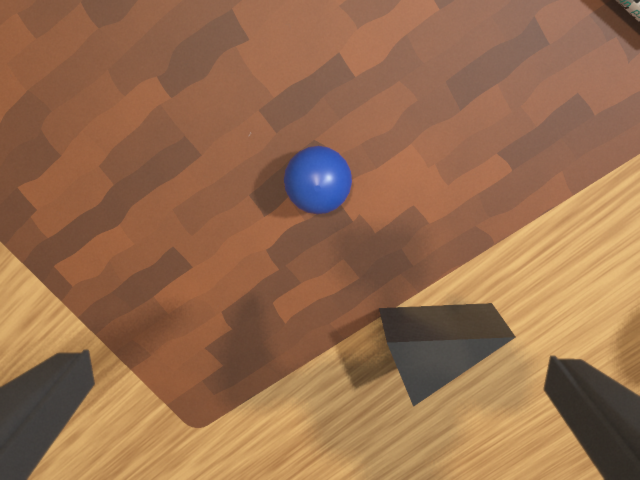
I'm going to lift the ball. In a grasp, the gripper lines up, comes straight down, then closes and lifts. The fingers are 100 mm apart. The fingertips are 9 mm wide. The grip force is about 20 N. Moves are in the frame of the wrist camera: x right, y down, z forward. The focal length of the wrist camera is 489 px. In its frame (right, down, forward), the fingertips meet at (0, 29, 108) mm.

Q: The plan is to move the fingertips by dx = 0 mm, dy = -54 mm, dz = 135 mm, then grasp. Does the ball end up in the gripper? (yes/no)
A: yes
